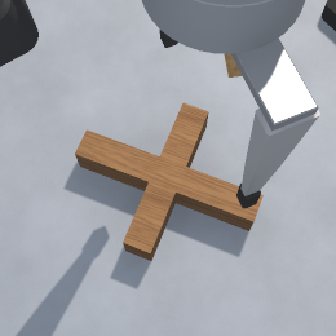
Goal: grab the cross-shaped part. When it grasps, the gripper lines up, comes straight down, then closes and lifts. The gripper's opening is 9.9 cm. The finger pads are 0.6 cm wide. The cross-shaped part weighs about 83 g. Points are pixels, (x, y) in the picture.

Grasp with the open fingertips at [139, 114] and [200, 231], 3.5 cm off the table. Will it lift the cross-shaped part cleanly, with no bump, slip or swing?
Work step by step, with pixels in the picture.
Way in: clear.
Between the pads: nothing. They close 0.7 cm short of it.
Answer: No.
